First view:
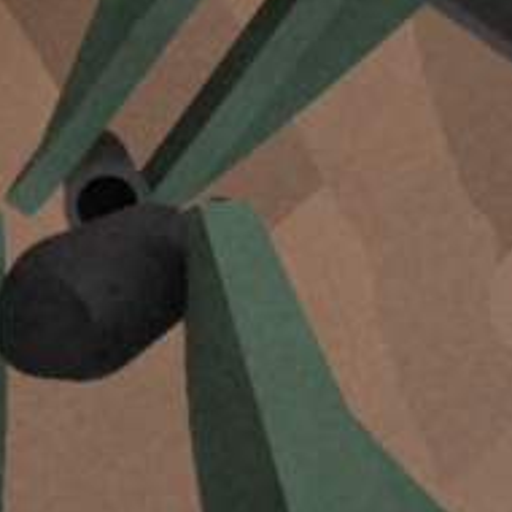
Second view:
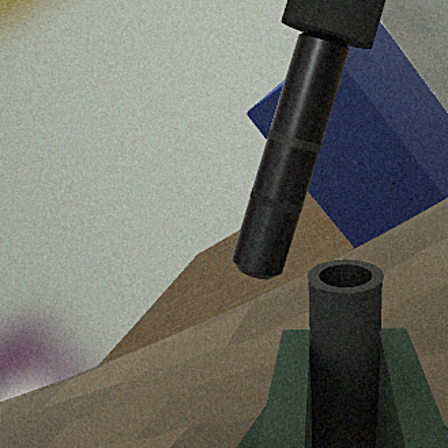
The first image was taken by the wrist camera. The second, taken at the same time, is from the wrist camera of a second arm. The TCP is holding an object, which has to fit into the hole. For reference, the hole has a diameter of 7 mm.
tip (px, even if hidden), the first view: [220, 222]
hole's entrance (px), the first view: [107, 204]
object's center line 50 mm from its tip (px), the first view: [79, 305]
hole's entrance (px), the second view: [345, 275]
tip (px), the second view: [254, 272]
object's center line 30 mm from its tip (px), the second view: [326, 35]
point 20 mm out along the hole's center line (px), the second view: [345, 129]
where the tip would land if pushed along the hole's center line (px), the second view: [256, 296]
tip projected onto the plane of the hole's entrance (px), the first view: [216, 217]

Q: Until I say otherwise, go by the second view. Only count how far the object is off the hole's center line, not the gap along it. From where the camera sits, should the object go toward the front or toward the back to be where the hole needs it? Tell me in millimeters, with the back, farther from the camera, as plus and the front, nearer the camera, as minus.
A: +5.5 mm

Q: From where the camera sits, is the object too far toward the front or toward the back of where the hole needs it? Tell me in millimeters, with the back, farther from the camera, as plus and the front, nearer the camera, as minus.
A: -5.5 mm

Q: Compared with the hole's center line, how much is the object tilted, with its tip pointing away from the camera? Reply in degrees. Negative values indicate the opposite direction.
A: -9

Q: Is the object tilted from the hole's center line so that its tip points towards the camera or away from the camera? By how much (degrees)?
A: towards, 9°

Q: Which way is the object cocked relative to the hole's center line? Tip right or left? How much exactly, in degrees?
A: left, 18°

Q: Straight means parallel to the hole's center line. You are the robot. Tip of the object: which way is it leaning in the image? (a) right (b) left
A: b
